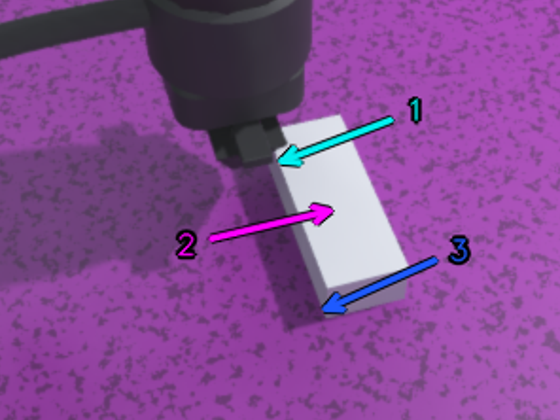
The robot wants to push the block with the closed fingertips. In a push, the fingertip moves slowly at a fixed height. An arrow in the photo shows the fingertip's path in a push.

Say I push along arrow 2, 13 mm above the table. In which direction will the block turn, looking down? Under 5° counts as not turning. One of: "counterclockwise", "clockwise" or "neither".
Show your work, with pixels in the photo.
The push goes from (211, 238) to (329, 210).
In the photo, it goes mostly right.
The center of mass is at (333, 211).
The push's line passes through the center of mass.
Pushing right, through the center of mass, slides it with almost no turn.
Answer: neither
